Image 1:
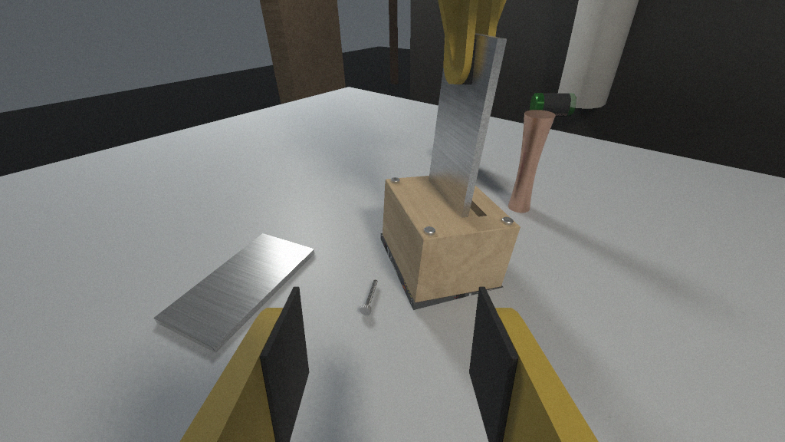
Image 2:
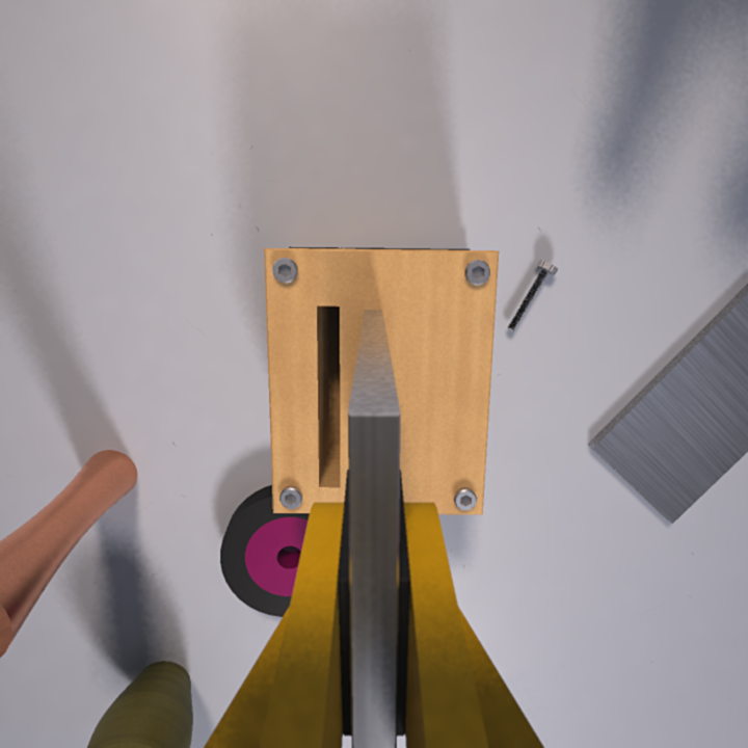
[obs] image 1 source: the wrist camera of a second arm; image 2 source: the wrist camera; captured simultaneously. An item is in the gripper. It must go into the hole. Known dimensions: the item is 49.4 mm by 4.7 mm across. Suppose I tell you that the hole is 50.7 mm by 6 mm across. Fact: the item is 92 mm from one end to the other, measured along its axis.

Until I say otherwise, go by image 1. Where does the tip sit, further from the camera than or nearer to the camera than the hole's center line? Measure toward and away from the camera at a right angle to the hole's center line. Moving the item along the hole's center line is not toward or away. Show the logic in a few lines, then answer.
Image 1: tip at [446, 197], hole at [463, 195]
Image 2: tip at [373, 401], hole at [329, 400]
Let g be the gap along the axis, d the offset away from image 1's camera, and s the offset to the right in image 1
s ≈ -10.4 mm
In image 1 it looks -2.8 mm out along the axis: 0.89 g + 0.45 d + 0.01 s = -2.8
In image 2 it looks -3.3 mm out along the axis: 0.28 g + 0.93 d - 0.23 s = -3.3
Solving: g = 0.1 mm, d = -6.1 mm
=> Nearer
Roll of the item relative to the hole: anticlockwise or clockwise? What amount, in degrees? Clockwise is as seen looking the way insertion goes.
Anticlockwise, 1°
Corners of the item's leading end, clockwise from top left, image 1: [428, 180], [434, 180], [468, 217], [461, 217]
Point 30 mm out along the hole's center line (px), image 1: [472, 152]
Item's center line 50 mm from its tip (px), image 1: [459, 119]
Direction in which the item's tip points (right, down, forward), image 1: [-0.05, 0.83, 0.55]
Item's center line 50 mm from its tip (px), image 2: [373, 477]
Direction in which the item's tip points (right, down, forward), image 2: [0.00, -0.22, 0.98]
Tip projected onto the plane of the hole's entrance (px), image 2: [373, 400]
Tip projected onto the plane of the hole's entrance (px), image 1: [446, 197]
